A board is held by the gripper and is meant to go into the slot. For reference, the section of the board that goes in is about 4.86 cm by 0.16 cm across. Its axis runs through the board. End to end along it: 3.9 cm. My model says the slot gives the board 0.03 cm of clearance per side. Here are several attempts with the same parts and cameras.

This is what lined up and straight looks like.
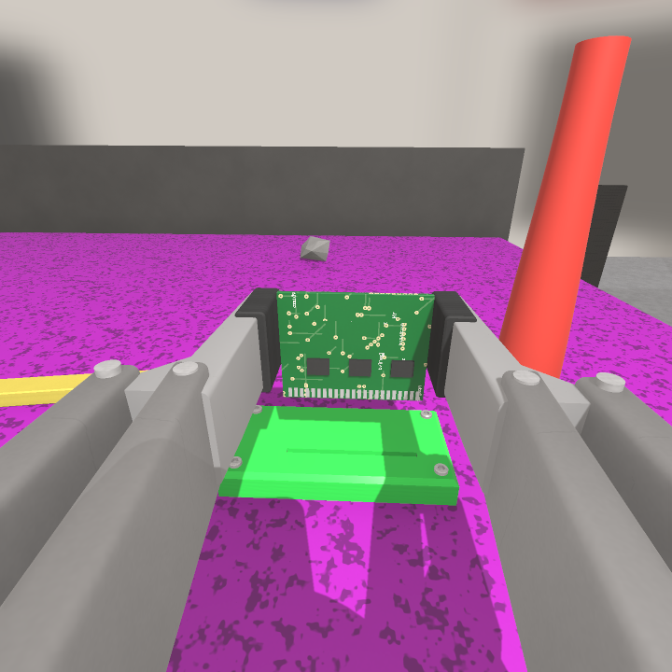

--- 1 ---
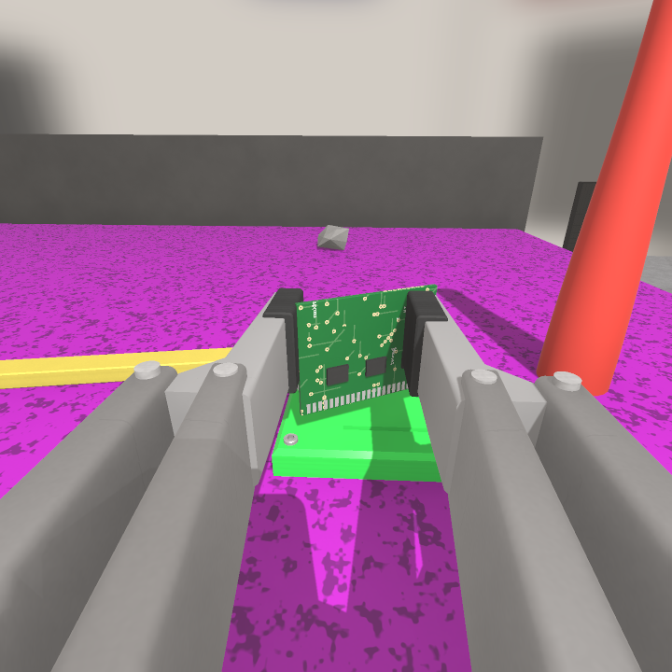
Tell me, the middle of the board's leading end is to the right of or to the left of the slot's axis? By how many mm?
16.8 mm left
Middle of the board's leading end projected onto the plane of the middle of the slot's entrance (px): (365, 422)
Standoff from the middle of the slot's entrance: 10.3 mm

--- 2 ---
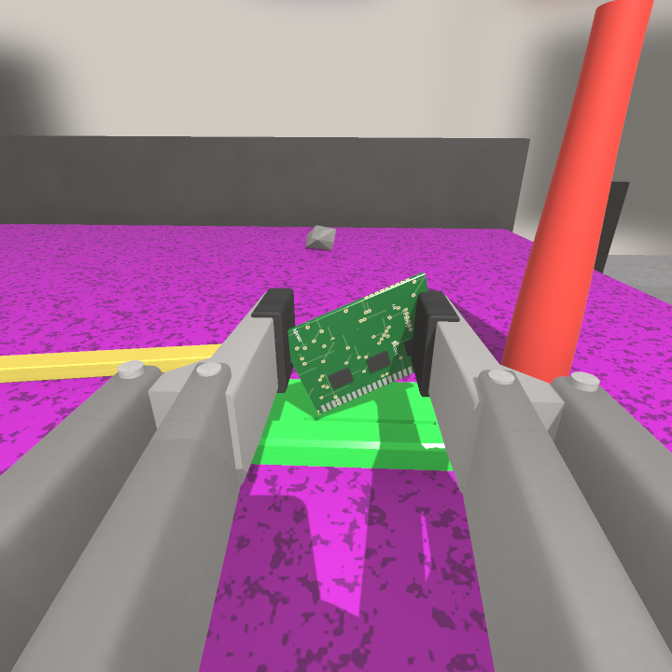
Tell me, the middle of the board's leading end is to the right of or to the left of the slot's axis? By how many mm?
3.1 mm right
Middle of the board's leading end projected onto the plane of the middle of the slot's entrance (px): (378, 417)
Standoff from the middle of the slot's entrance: 13.7 mm

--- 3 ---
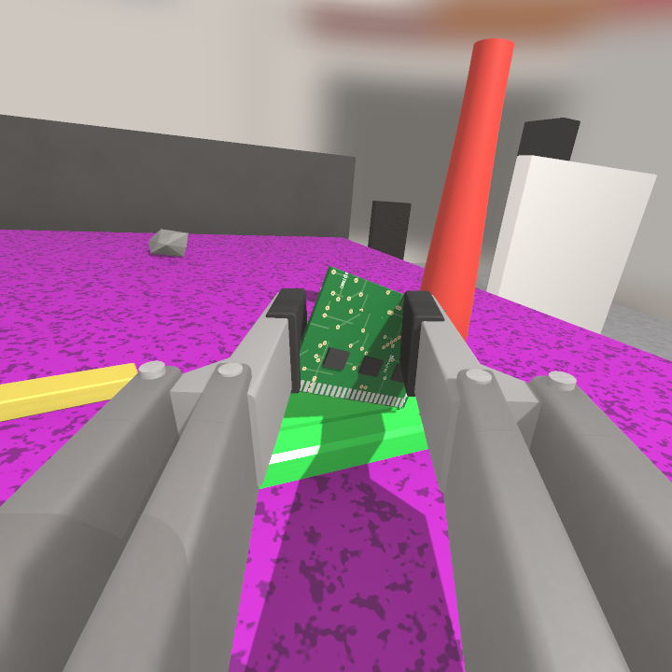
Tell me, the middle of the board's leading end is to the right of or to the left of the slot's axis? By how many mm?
2.4 mm right
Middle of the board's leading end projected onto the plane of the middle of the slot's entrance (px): (346, 427)
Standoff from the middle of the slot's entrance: 11.3 mm

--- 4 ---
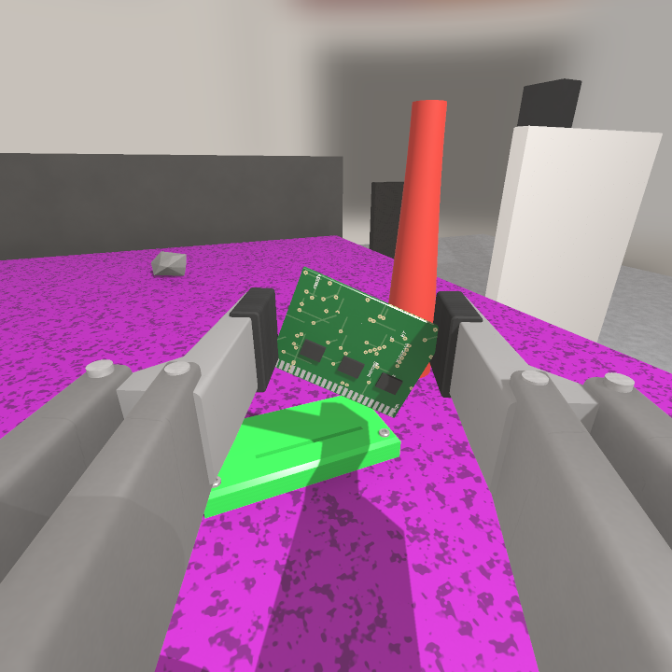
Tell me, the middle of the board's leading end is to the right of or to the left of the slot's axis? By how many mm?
8.3 mm right
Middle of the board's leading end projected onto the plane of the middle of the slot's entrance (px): (332, 471)
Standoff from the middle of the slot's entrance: 38.0 mm

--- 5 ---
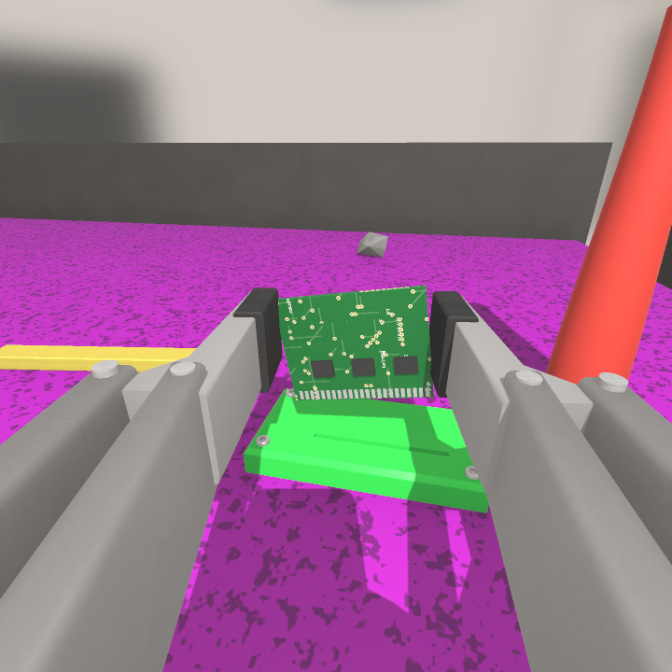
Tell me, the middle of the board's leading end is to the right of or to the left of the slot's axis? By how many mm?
6.8 mm left
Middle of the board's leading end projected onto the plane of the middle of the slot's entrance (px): (360, 441)
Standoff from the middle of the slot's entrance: 19.0 mm
